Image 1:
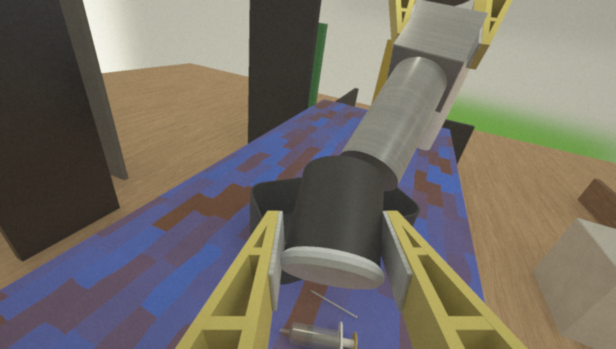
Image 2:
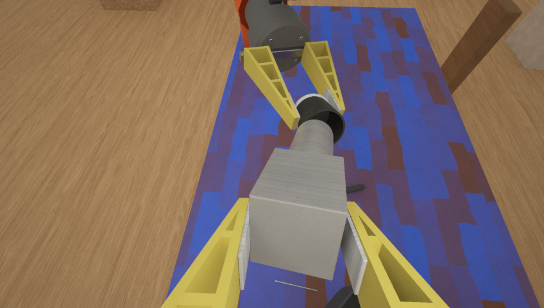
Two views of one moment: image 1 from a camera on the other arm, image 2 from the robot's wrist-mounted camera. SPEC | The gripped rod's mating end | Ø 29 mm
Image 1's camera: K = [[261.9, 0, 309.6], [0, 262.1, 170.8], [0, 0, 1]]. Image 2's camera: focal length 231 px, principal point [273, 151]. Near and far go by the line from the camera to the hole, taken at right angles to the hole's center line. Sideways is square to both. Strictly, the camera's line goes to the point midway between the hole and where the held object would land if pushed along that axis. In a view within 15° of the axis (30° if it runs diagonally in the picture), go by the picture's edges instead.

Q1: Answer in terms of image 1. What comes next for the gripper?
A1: Swing the gripped rod's rear end 21° to the left and 3° further from the camera, pivoting on its tip. Move the gripped rod 10.2 mm to the left and 3.0 mm nearer to the camera. Then guide it straight in.
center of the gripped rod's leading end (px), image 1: [366, 171]
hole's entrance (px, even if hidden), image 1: [342, 179]
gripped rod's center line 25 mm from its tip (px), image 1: [389, 132]
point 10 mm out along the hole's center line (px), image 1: [345, 160]
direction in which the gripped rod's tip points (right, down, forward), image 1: [-0.52, 0.77, -0.37]
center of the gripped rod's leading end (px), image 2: [314, 137]
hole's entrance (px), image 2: [324, 129]
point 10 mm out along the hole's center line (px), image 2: [328, 135]
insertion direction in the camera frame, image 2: [-0.13, -0.49, 0.86]
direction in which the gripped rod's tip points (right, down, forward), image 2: [0.23, -0.42, 0.88]
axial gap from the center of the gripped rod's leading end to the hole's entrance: 7.1 mm
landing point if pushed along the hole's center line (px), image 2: [311, 133]
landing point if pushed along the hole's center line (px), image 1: [365, 185]
